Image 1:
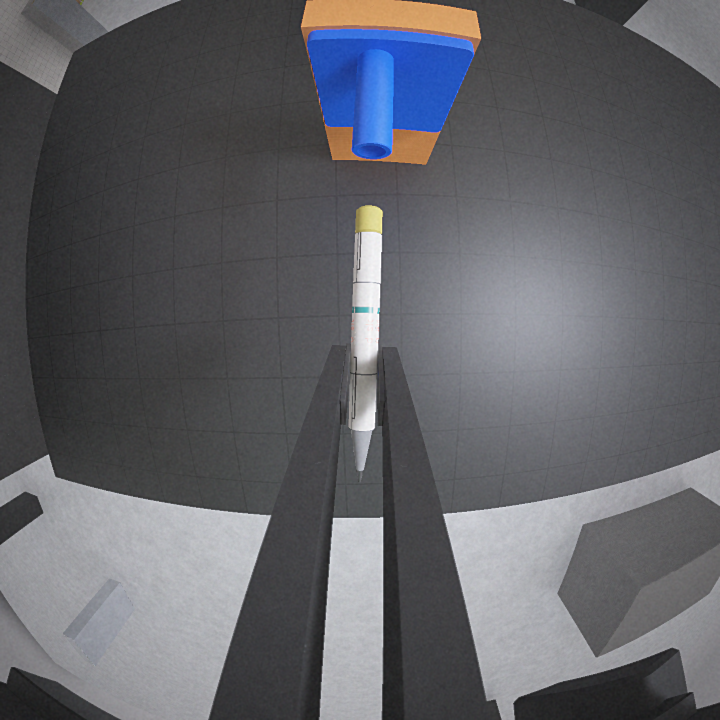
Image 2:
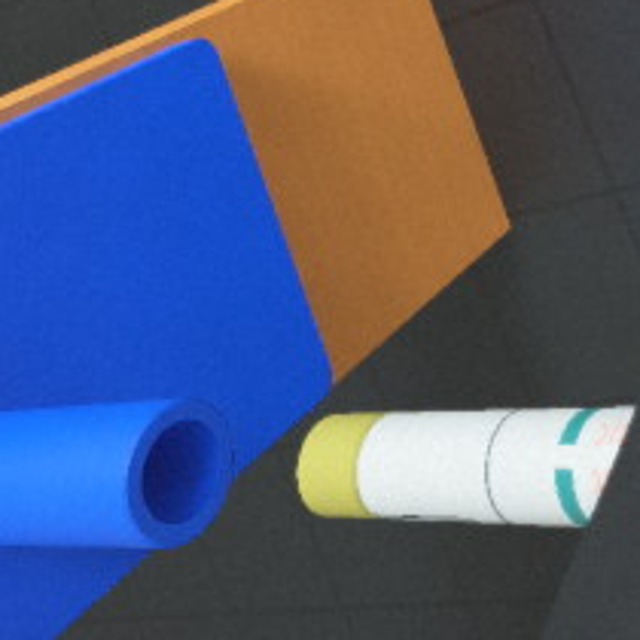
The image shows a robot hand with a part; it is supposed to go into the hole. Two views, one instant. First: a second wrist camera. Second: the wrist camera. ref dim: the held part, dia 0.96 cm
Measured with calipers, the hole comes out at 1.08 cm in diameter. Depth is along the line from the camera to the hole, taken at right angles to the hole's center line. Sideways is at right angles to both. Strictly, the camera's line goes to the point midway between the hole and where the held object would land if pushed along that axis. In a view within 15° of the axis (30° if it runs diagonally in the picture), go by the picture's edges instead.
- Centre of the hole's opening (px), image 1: (371, 151)
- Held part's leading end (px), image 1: (369, 209)
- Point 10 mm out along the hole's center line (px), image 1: (370, 174)
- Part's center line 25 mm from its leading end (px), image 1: (367, 274)
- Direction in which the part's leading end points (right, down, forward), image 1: [0.04, -0.99, -0.10]
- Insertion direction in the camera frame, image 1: [0.04, -0.99, -0.15]
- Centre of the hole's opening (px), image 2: (182, 470)
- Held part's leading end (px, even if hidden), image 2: (328, 464)
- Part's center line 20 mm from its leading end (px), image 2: (460, 465)
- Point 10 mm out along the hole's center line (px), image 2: (239, 469)
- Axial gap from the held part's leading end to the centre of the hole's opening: 24.0 mm
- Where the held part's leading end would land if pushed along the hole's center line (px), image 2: (184, 468)
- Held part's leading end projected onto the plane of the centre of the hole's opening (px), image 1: (371, 152)

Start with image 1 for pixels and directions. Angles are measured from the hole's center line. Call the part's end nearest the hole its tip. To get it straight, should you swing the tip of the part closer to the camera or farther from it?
closer

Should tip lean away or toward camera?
toward
